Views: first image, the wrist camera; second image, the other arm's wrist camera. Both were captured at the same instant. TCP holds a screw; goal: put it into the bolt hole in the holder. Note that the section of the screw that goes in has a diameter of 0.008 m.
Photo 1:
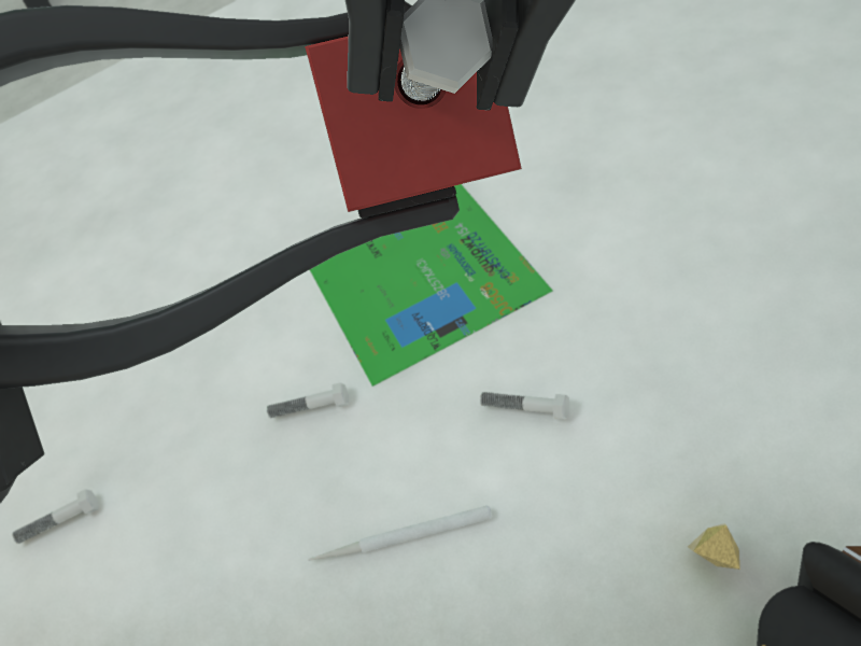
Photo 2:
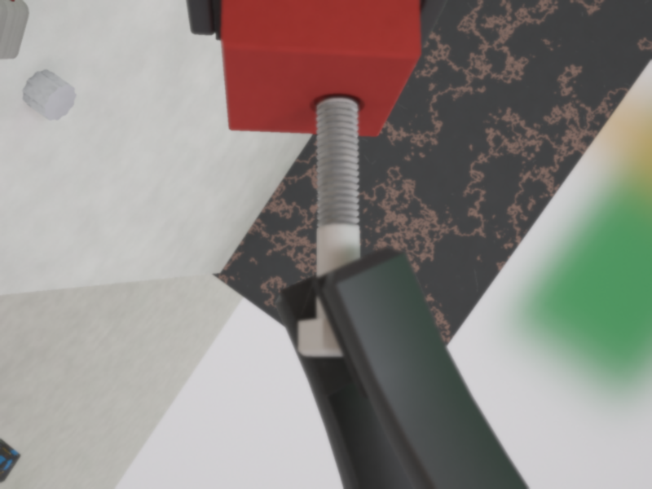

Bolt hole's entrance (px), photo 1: (420, 80)
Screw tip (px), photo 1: (421, 80)
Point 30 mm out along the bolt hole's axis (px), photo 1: (435, 55)
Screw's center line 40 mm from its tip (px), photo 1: (442, 44)
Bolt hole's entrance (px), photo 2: (337, 105)
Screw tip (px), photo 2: (337, 106)
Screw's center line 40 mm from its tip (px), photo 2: (338, 316)
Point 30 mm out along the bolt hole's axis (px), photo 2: (338, 260)
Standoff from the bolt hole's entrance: 0.2 mm
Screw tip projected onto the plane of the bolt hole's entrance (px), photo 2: (337, 105)
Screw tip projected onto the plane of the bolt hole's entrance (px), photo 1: (420, 80)
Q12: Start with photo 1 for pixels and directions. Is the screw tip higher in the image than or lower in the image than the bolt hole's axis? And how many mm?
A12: 0.0 mm
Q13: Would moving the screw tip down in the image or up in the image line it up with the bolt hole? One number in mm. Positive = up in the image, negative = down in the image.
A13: 0.0
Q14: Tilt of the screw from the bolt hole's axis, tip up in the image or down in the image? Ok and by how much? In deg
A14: 0.0 degrees
